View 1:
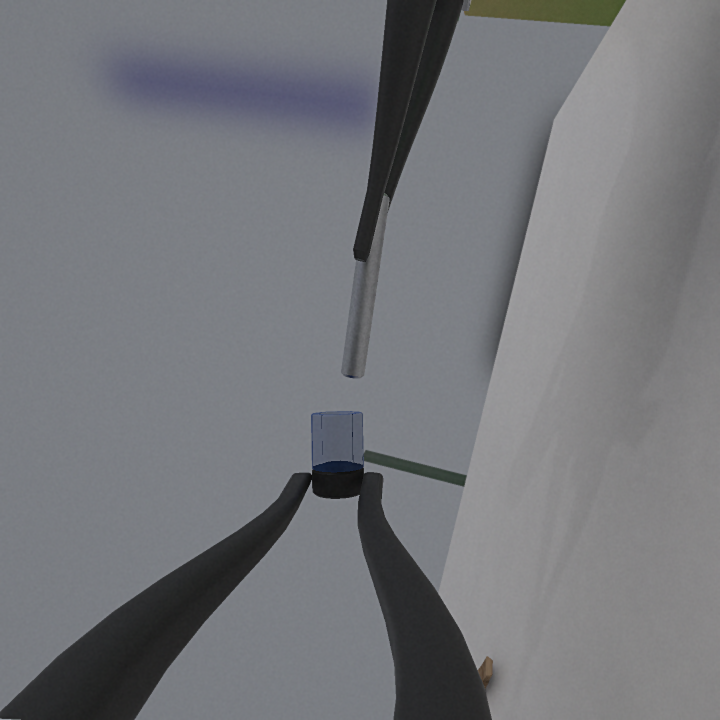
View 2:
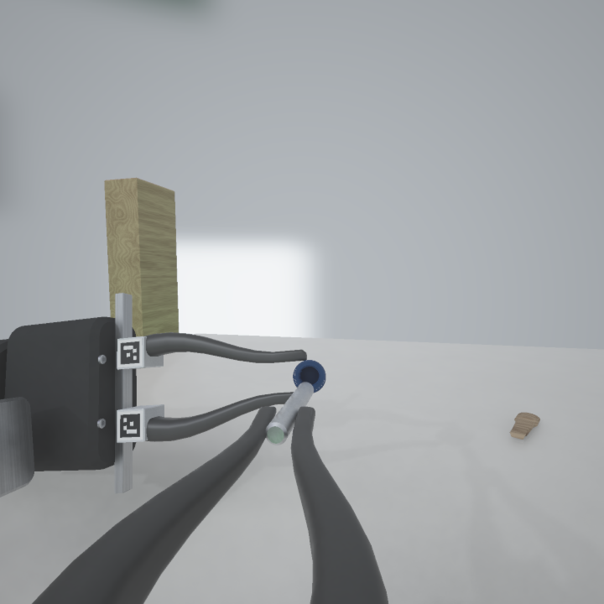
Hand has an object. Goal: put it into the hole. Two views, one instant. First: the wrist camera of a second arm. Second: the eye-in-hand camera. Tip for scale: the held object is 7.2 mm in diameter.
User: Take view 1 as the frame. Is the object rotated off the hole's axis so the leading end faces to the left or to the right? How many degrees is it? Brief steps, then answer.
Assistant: Leading end at (352, 376)
30 mm back along its center line: (366, 276)
If it were straight, that would be at (350, 277)
The difference has a component of 15.5 px to the right
At about 3.36 px/mm, that's 15.5 / 3.36 = 4.6 mm
Its rear end leans asin(4.6 / 30) = 9° that way, so its leading end points to the left
Answer: Left, 9°
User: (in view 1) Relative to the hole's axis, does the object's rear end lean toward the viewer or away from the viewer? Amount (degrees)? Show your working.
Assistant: If it were straight, the object would be seen about 90° from end-on
It's seen about 80° from end-on
Its rear end leans 90 - 80 = 10° toward the viewer, so its leading end points away from the viewer
Answer: Toward, 10°
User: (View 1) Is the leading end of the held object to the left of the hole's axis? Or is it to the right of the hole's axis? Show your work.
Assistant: Leading end at (352, 376), hole at (336, 412)
Gap along the axis ≈ 11.0 mm
Pushed straight in, it lands at (353, 413)
Its miss has a component of 16.1 px to the right
Scale that way ≈ 3.31 px/mm
Offset = 16.1 / 3.31 = 4.9 mm
Answer: Right
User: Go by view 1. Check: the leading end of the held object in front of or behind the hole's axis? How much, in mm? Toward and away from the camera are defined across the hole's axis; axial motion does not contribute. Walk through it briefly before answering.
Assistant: Leading end at (352, 376), hole at (336, 412)
Gap along the axis ≈ 11.0 mm
Pushed straight in, it lands at (353, 413)
Its miss has a component of 0.6 px toward the viewer
Scale that way ≈ 0.25 px/mm
Offset = 0.6 / 0.25 = 2.4 mm
Answer: In front, 2.4 mm
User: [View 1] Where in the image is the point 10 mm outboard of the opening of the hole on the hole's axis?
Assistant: (336, 380)
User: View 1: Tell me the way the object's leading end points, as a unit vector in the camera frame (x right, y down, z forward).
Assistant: [-0.14, 0.98, 0.14]
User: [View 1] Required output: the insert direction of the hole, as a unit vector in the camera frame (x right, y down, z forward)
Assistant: [0.02, 1.00, -0.04]
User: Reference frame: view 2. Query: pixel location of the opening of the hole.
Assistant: (309, 376)
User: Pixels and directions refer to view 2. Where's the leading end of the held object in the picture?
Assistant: (306, 389)
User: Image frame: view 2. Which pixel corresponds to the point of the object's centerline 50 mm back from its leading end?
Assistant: (278, 431)
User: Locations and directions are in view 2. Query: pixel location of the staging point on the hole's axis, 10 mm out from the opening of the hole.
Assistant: (309, 377)
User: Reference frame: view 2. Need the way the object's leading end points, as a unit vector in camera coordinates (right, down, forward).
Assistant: [0.19, -0.03, 0.98]
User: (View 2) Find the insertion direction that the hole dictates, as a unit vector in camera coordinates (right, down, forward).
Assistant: [0.03, 0.16, 0.99]
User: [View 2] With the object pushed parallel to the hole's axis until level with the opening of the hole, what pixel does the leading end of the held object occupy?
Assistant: (306, 387)
